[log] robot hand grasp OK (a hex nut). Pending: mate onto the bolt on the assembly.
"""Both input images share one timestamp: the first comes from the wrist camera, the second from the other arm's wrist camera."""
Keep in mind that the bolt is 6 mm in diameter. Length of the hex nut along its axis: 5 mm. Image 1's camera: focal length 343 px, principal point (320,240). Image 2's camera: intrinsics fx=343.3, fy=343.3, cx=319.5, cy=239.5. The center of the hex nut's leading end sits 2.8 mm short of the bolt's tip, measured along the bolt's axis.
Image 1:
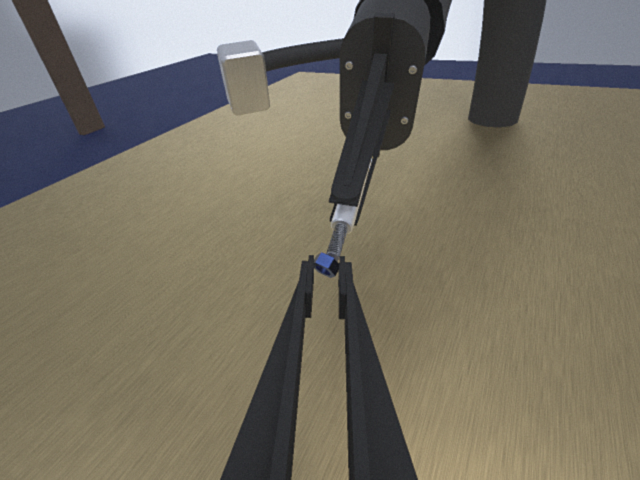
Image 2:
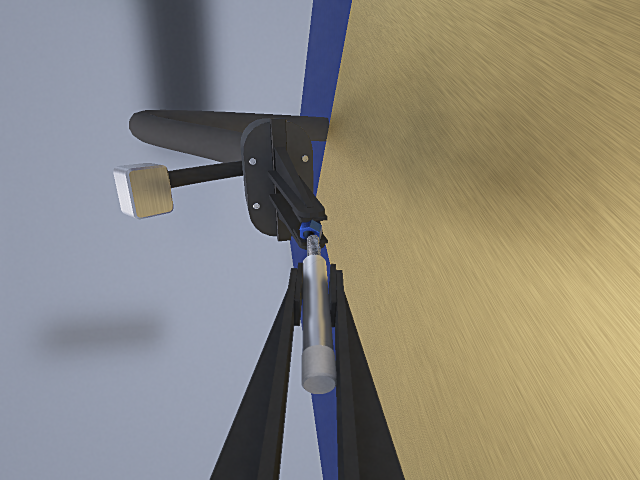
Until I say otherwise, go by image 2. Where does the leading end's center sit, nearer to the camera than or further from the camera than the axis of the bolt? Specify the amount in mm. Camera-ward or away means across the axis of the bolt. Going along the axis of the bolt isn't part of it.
nearer, 1 mm
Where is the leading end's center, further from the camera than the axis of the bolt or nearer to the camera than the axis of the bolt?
nearer
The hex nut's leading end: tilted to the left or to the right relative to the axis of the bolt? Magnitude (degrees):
left, 15°
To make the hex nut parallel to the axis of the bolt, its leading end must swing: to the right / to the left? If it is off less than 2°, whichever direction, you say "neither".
right
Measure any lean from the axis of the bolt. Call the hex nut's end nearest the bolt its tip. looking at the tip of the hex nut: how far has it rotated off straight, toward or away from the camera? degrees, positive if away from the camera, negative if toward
+15°
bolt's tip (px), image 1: (332,257)
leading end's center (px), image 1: (329,259)
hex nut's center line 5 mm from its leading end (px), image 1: (323,270)
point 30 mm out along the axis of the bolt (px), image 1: (312,322)
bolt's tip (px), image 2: (313,239)
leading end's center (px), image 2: (309,235)
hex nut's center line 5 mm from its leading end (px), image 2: (312,227)
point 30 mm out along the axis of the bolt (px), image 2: (311,208)
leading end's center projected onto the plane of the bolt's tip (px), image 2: (309,238)
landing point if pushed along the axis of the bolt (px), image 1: (330,254)
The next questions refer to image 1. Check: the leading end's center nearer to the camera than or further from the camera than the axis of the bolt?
nearer
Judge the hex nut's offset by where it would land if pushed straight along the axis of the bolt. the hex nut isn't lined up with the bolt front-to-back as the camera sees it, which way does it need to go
back, away from the camera
